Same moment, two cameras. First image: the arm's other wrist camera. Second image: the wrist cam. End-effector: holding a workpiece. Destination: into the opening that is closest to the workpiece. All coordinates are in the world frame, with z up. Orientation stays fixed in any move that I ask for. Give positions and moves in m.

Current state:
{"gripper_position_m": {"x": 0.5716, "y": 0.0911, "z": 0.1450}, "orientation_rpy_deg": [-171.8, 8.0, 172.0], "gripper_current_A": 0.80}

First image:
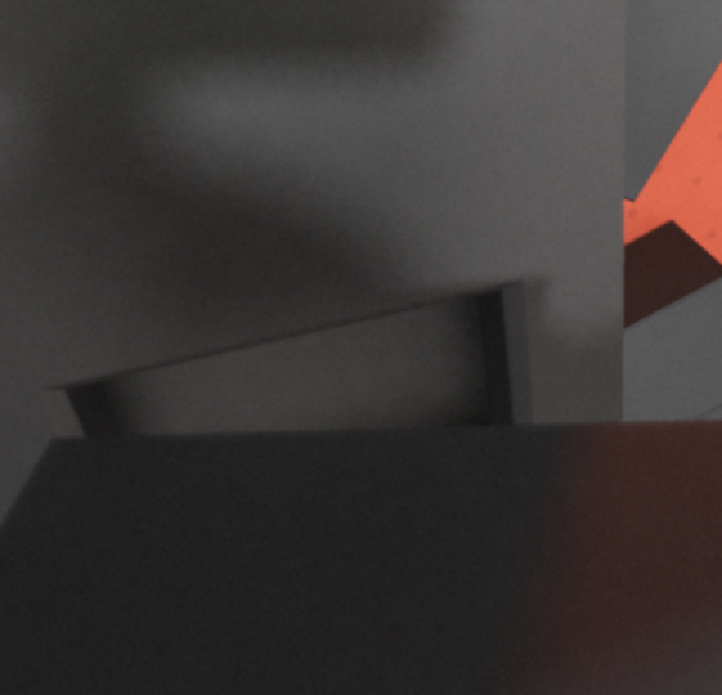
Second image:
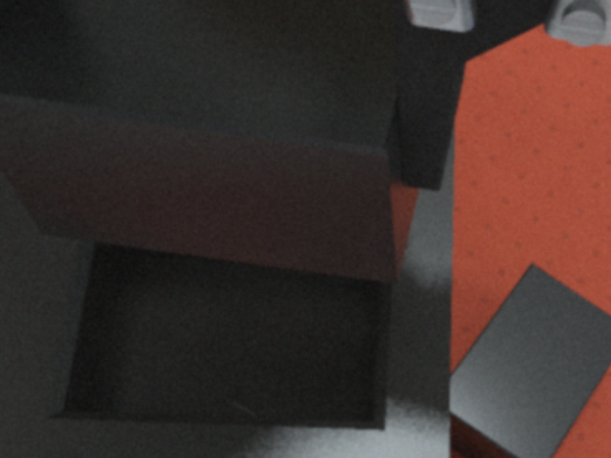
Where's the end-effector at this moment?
{"x": 0.5716, "y": 0.0911, "z": 0.1450}
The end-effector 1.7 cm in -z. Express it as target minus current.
{"x": 0.0000, "y": 0.0000, "z": -0.0170}
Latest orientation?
[-171.8, 8.0, 172.0]
